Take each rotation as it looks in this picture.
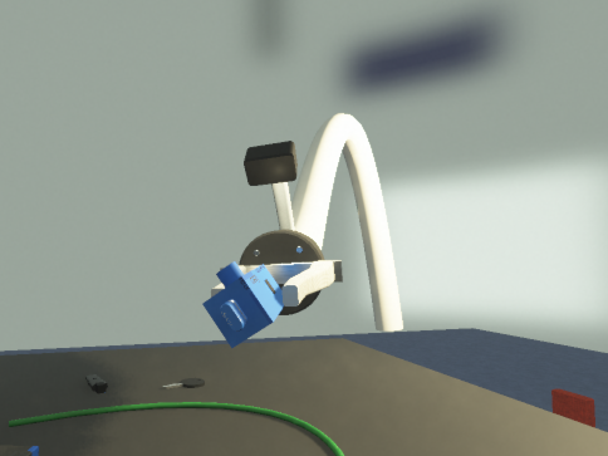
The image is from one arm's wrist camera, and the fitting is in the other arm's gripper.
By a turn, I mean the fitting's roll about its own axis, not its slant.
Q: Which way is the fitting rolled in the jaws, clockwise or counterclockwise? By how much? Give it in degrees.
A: counterclockwise, 31°
